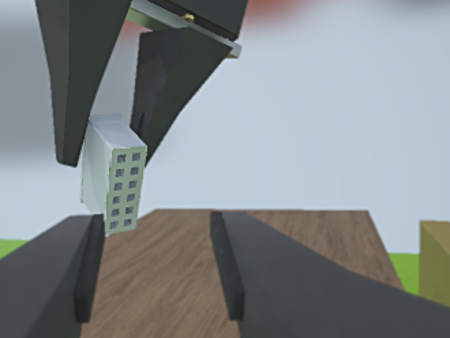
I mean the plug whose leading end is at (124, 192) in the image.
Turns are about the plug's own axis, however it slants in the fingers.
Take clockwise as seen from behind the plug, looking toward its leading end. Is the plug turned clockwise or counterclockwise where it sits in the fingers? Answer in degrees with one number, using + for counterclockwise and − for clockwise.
-20

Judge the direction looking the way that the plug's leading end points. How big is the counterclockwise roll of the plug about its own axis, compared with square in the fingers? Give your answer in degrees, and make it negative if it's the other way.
-20

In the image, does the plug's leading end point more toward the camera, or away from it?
toward

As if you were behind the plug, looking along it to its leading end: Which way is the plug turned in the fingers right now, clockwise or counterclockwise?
clockwise

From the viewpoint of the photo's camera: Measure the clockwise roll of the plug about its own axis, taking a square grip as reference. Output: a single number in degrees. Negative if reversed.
-20
